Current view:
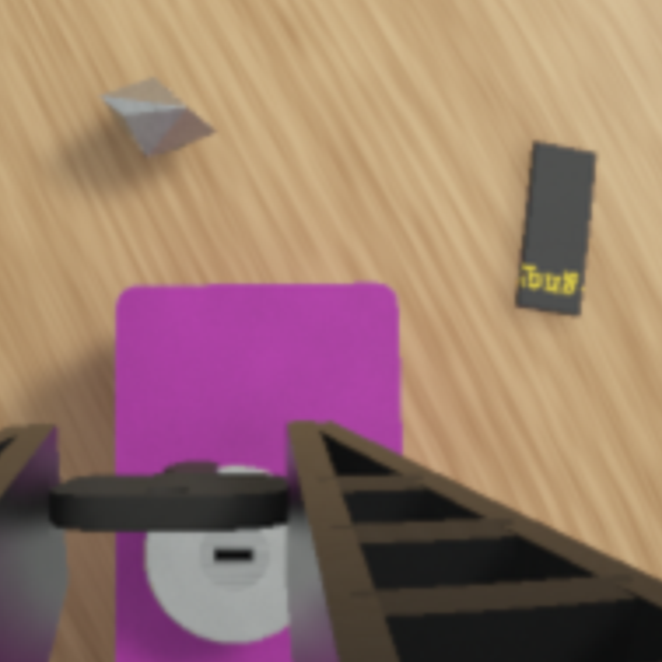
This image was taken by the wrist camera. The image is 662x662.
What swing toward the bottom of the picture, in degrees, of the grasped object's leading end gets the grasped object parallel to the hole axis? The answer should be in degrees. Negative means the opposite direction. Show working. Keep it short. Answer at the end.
Leading end at [193, 468]
30 mm back along its center line: [177, 493]
If it were straight, that would be at [179, 464]
The difference has a component of 28.8 px toward the bottom of the picture
At about 10.0 px/mm, that's 28.8 / 10.0 = 2.9 mm
Its back end leans asin(2.9 / 30) = 6° that way, so its leading end points toward the top of the picture
Answer: 6
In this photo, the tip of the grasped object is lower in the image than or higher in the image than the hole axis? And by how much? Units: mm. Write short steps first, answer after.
Leading end at [193, 468], hole at [234, 555]
Gap along the axis ≈ 47.7 mm
Pushed straight in, it lands at [206, 472]
Its miss has a component of 82.9 px toward the top of the picture
Scale that way ≈ 5.7 px/mm
Offset = 82.9 / 5.7 = 14.5 mm
Answer: 14.5 mm higher
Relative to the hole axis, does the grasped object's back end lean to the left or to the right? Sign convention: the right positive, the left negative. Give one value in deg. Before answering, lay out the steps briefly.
Leading end at [193, 468]
30 mm back along its center line: [177, 493]
If it were straight, that would be at [179, 464]
The difference has a component of 2.3 px to the left
At about 10.03 px/mm, that's 2.3 / 10.03 = 0.2 mm
Its back end leans asin(0.2 / 30) = 0° that way
Answer: 0
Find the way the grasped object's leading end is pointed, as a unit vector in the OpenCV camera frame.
[0.06, 0.09, 0.99]
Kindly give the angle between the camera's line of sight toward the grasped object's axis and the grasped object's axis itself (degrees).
6
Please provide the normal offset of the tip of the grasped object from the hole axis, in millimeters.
15.3
